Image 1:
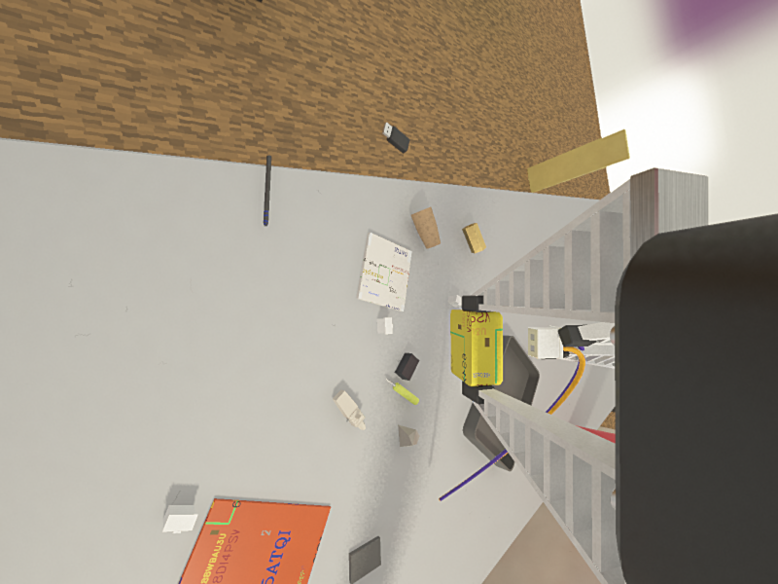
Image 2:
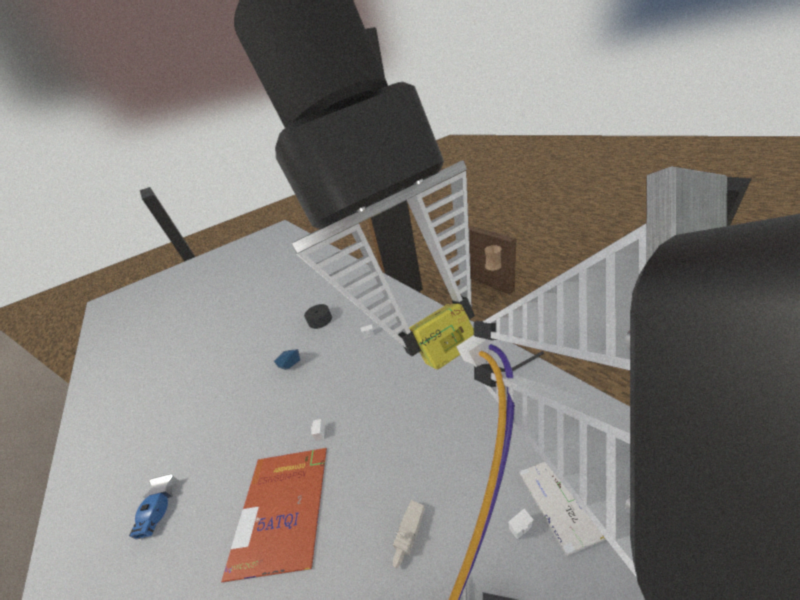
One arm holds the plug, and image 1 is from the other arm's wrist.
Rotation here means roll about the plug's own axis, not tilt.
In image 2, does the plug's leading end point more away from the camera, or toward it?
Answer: Away

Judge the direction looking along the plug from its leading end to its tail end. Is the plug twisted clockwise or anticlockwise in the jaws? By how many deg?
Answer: Clockwise, 28.8 degrees

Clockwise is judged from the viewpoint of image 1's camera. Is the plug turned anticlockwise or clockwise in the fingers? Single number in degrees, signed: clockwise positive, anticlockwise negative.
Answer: 28.8

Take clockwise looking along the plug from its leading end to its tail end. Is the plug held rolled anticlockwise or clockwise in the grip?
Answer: Clockwise

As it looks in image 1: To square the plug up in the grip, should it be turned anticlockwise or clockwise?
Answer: Anticlockwise
